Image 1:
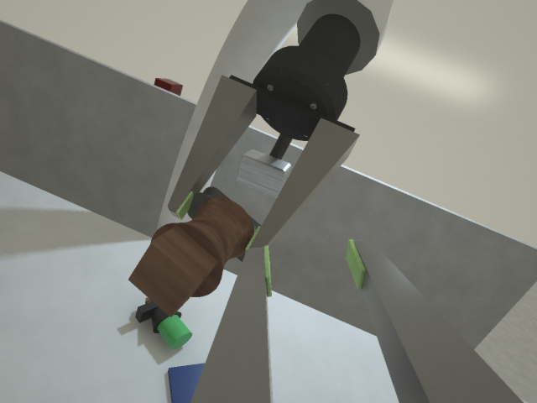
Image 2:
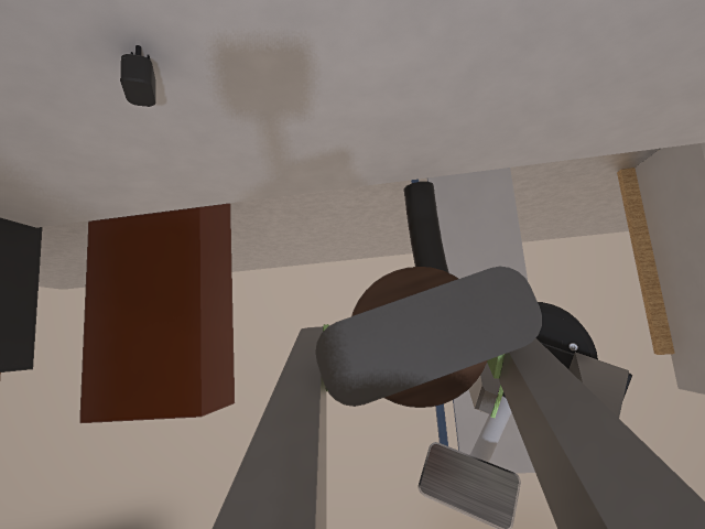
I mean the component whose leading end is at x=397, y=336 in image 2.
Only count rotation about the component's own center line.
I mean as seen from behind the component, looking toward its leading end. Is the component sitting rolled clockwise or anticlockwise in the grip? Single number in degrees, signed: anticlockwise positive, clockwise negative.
14.8
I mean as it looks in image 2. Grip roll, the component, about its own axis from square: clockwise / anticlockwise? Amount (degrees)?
anticlockwise, 14.8°
